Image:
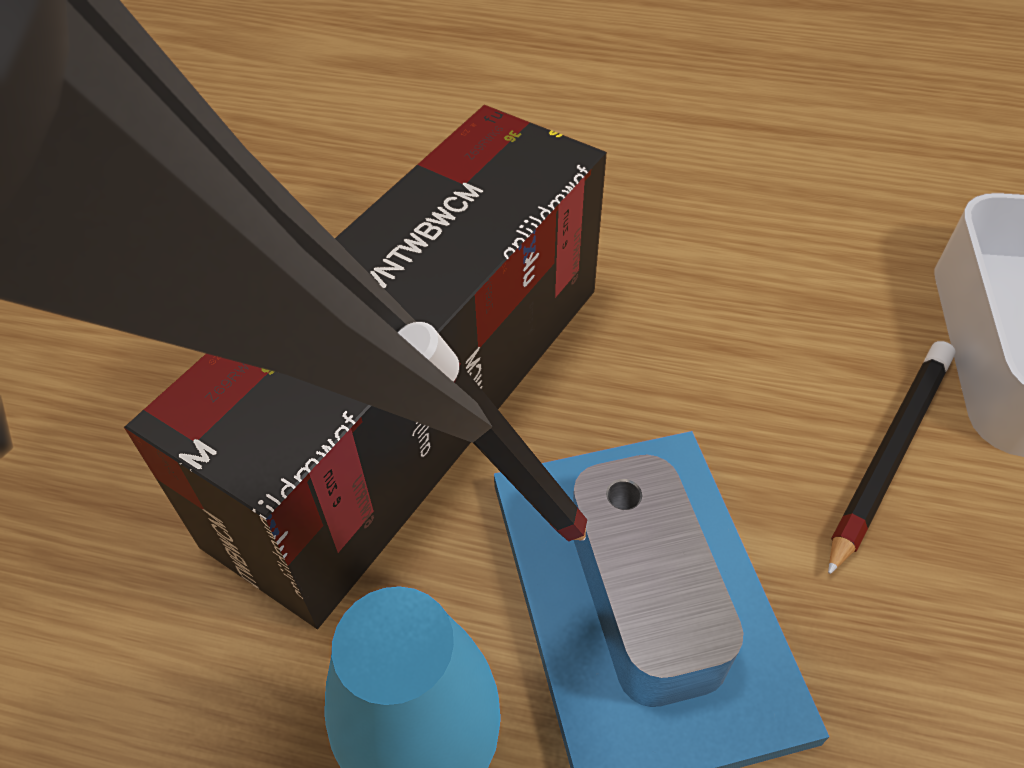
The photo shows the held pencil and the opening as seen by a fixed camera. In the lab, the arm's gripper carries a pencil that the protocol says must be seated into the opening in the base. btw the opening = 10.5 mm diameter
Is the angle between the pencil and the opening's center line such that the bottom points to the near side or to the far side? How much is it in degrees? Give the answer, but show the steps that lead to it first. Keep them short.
Bottom at [583, 538]
50 mm back along its center line: [531, 479]
If it were straight, that would be at [594, 441]
The difference has a component of 39.8 px to the near side
At about 3.48 px/mm, that's 39.8 / 3.48 = 11.4 mm
Its tail end leans asin(11.4 / 50) = 13° that way, so its bottom points to the far side
Answer: Far side, 13°

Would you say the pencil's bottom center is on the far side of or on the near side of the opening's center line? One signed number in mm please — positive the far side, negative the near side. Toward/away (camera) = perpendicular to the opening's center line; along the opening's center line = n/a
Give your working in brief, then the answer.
Bottom at [583, 538], opening at [624, 494]
Gap along the axis ≈ 19.6 mm
Pushed straight in, it lands at [580, 569]
Its miss has a component of 80.8 px to the near side
Scale that way ≈ 2.81 px/mm
Offset = 80.8 / 2.81 = 28.8 mm
Answer: -28.8

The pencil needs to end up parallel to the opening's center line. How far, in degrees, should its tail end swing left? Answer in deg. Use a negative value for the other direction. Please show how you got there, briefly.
Bottom at [583, 538]
50 mm back along its center line: [531, 479]
If it were straight, that would be at [594, 441]
The difference has a component of 55.4 px left
At about 4.12 px/mm, that's 55.4 / 4.12 = 13.4 mm
Its tail end leans asin(13.4 / 50) = 16° that way, so its bottom points right
Answer: -16

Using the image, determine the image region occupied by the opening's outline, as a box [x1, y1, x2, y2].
[608, 480, 640, 508]

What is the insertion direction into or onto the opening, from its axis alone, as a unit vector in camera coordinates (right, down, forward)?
[0.01, 0.61, 0.79]

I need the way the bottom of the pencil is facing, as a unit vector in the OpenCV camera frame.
[0.32, 0.43, 0.84]

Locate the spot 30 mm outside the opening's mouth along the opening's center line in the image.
[633, 442]
